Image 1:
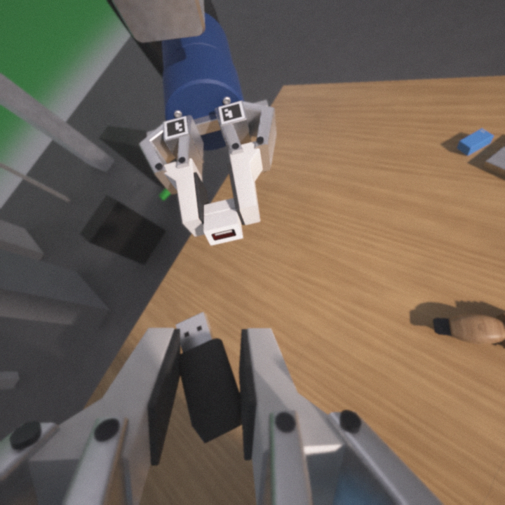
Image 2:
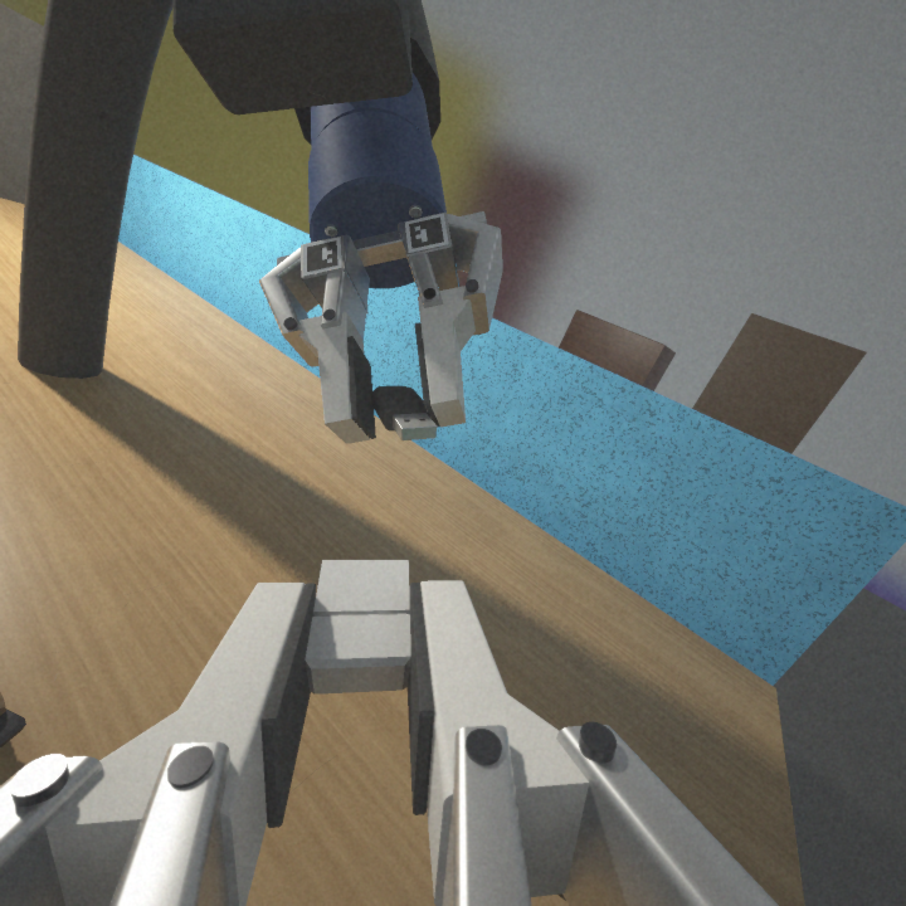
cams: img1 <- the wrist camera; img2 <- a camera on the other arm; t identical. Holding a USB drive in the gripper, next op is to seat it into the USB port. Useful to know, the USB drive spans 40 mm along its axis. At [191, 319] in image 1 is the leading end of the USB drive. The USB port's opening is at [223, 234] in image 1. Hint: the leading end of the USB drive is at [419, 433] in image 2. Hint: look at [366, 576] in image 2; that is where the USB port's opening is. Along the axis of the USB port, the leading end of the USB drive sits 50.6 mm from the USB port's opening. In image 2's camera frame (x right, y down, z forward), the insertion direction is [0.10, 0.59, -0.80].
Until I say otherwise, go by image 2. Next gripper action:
Swing the USB drive's back end 14° to the right and 10° nearer to the camera, pivoting on its tip. Move the USB drive 14.4 mm to the left and 6.4 mm further from the camera. Then slide it straight in.
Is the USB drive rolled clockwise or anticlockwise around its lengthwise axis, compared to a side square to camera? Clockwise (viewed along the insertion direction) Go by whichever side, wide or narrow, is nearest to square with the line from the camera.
anticlockwise
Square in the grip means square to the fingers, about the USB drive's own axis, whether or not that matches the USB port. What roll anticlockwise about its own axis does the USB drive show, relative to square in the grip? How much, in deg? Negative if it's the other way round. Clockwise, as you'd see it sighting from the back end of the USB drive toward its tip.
17
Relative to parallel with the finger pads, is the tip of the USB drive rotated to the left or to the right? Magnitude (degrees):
21° right
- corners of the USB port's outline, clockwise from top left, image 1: [211, 234], [233, 229], [235, 235], [214, 240]
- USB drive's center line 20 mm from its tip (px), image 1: [205, 369]
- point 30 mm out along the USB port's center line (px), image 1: [226, 279]
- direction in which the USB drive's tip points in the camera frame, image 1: [-0.38, -0.77, 0.51]
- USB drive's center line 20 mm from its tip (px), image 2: [403, 411]
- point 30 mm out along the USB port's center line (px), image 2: [372, 491]
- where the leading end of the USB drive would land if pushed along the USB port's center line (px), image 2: [428, 556]
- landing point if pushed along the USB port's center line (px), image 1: [195, 232]
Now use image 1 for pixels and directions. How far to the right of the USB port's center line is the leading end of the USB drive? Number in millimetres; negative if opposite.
-15.6
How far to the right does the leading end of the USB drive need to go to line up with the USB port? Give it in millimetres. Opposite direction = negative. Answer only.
15.6
